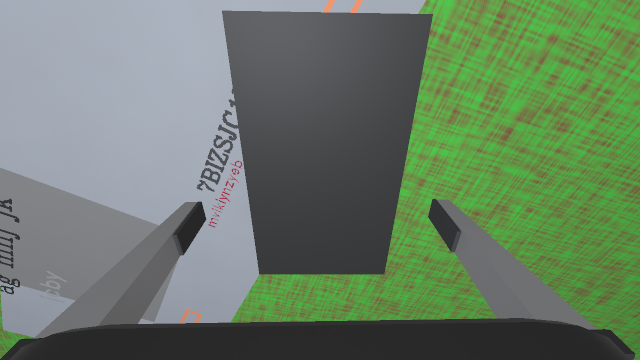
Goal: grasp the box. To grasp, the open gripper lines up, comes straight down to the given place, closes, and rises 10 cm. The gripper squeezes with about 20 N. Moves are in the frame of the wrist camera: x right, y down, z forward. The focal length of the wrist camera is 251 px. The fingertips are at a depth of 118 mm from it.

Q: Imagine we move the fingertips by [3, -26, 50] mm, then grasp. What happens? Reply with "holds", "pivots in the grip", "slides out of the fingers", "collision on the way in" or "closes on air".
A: holds
